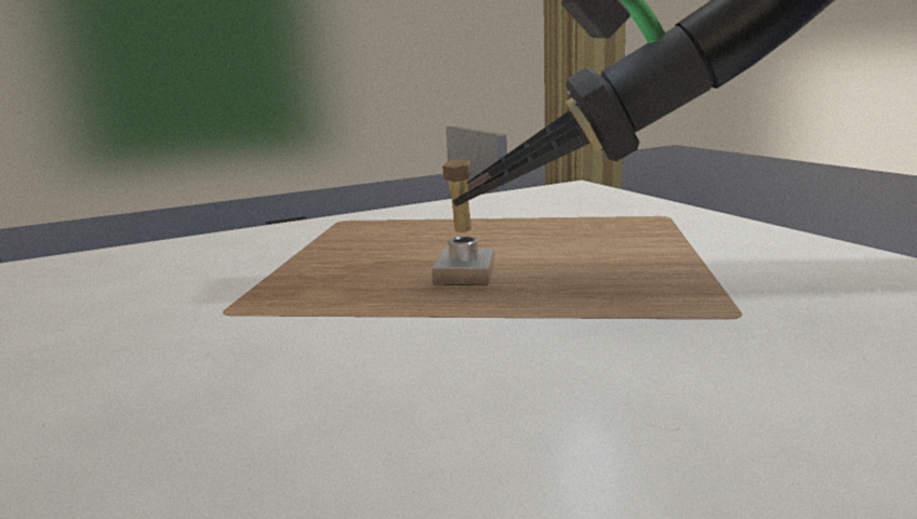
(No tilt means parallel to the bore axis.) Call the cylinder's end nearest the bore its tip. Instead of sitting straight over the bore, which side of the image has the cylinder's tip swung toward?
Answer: Right
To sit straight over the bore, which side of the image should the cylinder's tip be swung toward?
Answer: Left
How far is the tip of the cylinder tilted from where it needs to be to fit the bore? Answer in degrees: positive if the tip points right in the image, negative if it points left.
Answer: +3°
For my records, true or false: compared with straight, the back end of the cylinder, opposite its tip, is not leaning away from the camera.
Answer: True
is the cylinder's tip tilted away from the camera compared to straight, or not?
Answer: yes
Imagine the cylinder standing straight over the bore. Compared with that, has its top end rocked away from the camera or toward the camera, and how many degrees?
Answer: Toward the camera, 8 degrees.
